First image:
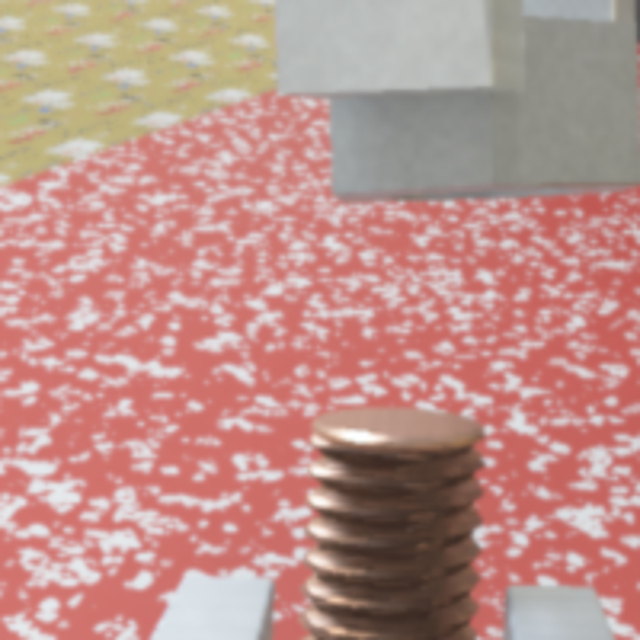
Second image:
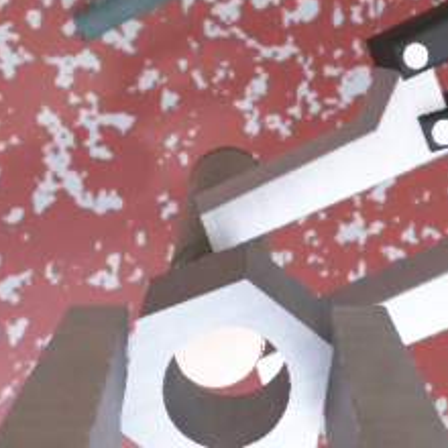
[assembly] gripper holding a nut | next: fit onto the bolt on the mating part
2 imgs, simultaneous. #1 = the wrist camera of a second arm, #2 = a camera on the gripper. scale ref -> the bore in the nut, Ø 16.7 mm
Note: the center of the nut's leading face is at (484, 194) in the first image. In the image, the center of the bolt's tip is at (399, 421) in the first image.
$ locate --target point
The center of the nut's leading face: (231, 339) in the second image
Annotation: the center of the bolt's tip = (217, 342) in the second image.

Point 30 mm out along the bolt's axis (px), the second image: (211, 425)

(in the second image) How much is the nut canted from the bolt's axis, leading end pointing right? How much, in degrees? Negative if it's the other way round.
+2

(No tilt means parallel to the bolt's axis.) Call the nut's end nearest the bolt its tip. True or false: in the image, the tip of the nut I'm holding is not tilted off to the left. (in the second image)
True
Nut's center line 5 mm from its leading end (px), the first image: (482, 137)
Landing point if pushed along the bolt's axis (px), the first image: (473, 434)

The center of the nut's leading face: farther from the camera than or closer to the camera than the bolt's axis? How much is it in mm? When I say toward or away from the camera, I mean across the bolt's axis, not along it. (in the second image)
Closer, 7.9 mm

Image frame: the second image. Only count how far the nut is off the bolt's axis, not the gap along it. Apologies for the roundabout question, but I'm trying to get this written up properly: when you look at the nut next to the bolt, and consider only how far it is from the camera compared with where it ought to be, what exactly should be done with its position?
Move it farther from the camera
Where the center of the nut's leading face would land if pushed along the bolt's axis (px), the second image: (232, 293)
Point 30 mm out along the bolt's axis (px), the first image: (416, 84)
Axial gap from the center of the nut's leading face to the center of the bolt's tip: 20.5 mm

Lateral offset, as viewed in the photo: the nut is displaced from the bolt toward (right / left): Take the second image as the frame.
Right

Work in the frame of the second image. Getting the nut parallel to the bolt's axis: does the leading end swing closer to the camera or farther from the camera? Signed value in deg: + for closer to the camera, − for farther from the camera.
-6
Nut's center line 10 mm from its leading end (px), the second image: (228, 374)
